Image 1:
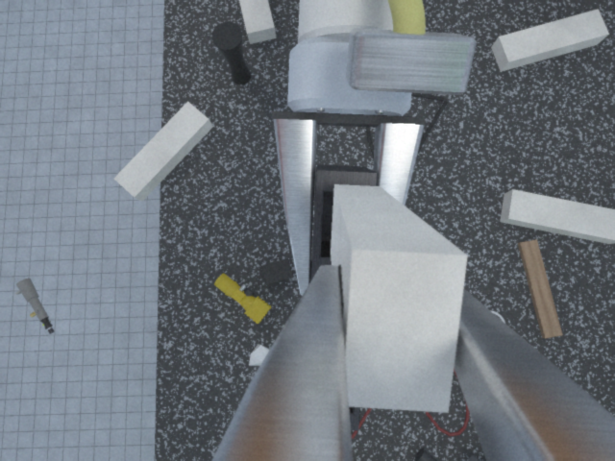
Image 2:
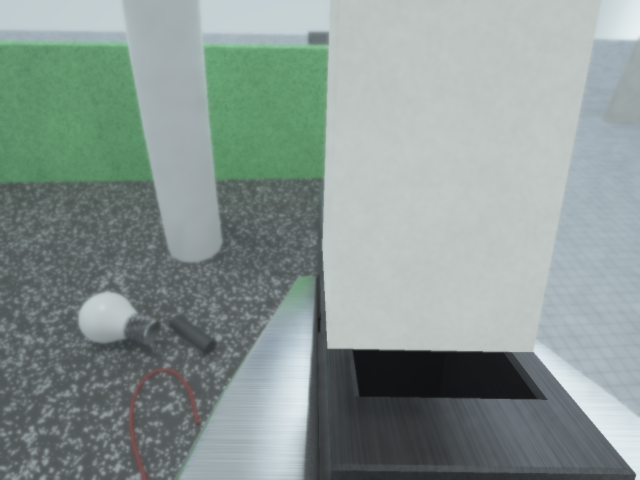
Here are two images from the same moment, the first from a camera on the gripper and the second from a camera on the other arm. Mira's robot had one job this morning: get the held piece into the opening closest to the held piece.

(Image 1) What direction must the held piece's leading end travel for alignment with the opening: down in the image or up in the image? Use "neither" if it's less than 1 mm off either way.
Down
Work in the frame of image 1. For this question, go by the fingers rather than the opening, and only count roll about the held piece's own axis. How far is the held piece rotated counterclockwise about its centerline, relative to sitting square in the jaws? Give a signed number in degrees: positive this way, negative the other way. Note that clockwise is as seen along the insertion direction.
0
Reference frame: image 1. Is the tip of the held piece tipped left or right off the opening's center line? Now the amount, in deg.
0°
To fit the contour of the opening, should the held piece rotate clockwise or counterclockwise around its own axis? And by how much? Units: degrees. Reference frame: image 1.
0°
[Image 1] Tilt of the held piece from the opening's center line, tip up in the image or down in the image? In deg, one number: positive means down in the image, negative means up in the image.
-1
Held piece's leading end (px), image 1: (354, 219)
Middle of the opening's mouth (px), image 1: (343, 226)
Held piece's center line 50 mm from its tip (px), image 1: (363, 240)
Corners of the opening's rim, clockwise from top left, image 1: (323, 192), (368, 194), (363, 259), (320, 257)
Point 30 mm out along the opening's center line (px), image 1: (346, 236)
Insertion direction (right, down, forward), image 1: [0.04, -0.18, 0.98]
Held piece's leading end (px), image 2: (400, 285)
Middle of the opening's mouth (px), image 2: (418, 324)
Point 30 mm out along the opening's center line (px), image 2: (435, 166)
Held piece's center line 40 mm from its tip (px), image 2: (424, 25)
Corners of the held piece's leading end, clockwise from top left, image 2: (322, 246), (443, 249), (533, 352), (327, 348)
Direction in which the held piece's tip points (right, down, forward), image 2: [-0.03, 0.96, 0.29]
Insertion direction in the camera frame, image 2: [-0.03, 0.95, 0.31]
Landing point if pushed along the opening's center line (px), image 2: (395, 341)
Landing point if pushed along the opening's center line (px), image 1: (353, 216)
